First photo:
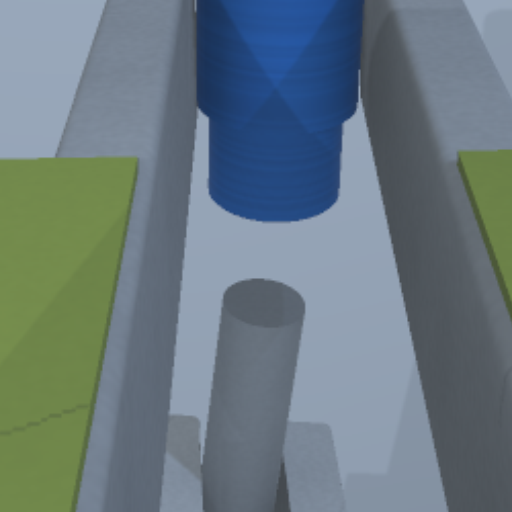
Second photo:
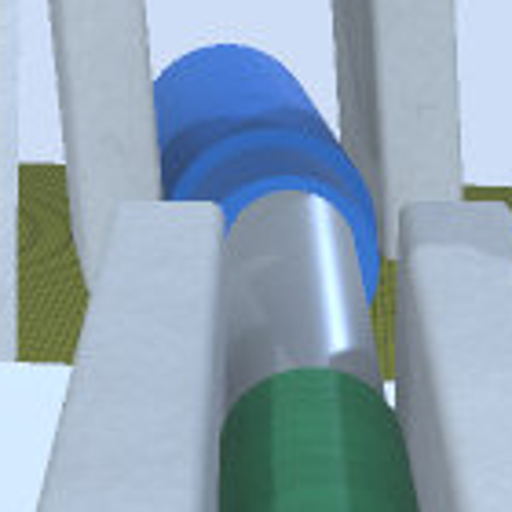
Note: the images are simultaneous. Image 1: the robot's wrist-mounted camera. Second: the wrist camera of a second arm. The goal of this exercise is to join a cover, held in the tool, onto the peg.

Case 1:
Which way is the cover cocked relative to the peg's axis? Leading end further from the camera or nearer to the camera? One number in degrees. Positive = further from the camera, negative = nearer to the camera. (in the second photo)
-1
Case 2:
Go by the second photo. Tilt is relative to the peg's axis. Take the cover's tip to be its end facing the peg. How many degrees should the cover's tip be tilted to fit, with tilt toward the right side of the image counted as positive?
-5°
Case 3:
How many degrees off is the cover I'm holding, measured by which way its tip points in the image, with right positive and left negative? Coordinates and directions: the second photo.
5°
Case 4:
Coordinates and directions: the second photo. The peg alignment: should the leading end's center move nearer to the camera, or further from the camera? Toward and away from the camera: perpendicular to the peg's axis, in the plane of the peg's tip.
Nearer
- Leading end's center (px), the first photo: (273, 191)
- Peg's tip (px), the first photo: (264, 302)
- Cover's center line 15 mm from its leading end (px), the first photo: (277, 74)
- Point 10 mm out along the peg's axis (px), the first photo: (274, 230)
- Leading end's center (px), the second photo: (286, 270)
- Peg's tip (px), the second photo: (289, 254)
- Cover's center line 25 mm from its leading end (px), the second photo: (254, 198)
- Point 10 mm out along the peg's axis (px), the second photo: (286, 217)
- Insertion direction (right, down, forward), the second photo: [0.02, 0.35, -0.94]
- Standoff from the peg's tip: 12.3 mm
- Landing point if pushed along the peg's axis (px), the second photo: (290, 317)
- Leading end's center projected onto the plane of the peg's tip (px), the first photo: (261, 278)
